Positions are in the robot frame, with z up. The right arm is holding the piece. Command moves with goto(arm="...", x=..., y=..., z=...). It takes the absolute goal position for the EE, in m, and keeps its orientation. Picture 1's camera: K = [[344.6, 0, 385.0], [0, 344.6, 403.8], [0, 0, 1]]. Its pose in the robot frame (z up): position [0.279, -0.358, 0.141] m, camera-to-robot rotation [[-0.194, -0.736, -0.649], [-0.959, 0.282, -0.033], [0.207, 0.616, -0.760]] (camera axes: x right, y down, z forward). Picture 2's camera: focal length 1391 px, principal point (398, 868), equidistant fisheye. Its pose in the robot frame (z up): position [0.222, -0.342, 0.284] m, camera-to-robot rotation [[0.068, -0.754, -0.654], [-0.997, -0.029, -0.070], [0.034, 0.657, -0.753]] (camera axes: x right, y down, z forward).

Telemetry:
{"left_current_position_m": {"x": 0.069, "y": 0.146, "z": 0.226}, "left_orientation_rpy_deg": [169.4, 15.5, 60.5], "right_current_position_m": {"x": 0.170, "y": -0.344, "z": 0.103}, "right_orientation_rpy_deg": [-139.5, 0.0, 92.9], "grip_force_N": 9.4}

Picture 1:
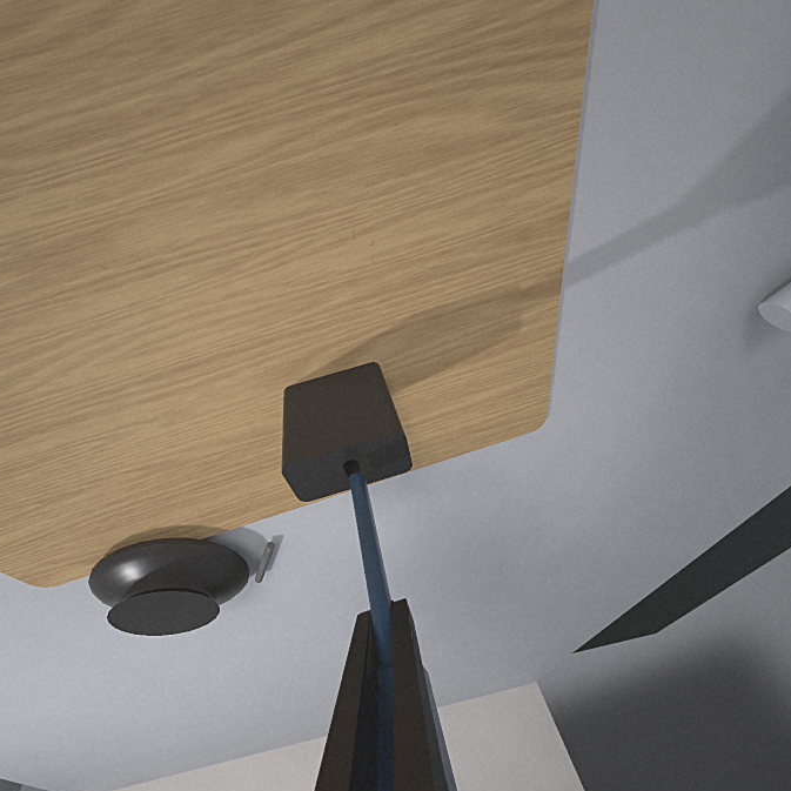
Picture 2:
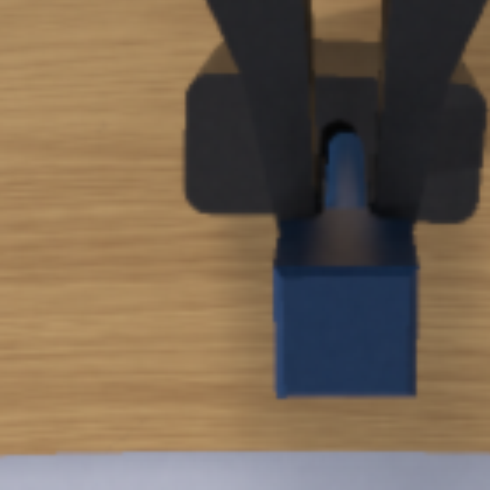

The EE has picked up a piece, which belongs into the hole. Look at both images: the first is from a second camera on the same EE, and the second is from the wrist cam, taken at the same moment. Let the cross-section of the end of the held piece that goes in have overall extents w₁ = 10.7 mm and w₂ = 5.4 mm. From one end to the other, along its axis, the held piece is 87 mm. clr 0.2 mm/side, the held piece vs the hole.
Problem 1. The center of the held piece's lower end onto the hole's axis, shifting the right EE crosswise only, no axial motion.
goto(arm="right", x=0.170, y=-0.343, z=0.103)

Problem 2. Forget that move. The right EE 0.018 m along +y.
goto(arm="right", x=0.170, y=-0.326, z=0.103)
